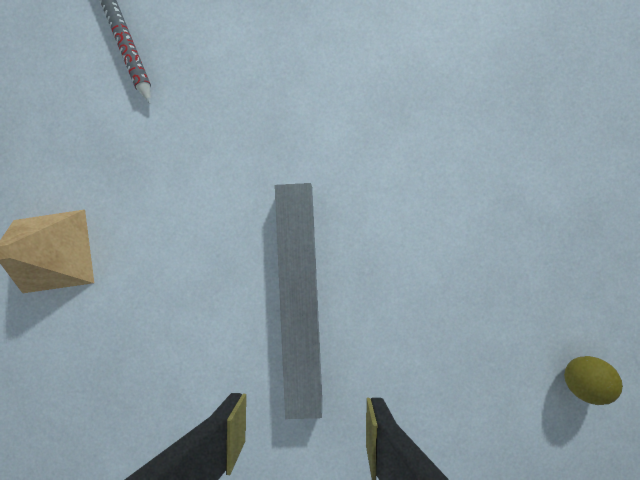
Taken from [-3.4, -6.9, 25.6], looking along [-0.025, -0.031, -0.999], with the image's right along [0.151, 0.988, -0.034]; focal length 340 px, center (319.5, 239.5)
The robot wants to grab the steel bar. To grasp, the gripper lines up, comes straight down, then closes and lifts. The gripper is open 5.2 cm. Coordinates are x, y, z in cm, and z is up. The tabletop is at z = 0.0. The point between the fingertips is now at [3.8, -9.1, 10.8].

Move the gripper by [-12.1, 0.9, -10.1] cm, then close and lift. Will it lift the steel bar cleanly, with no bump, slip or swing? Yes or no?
No

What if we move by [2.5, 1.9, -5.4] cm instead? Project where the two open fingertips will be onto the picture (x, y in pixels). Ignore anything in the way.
[306, 409] and [394, 412]

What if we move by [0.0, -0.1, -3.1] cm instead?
[259, 387] and [358, 390]

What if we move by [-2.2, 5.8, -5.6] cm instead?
[359, 319] and [447, 321]
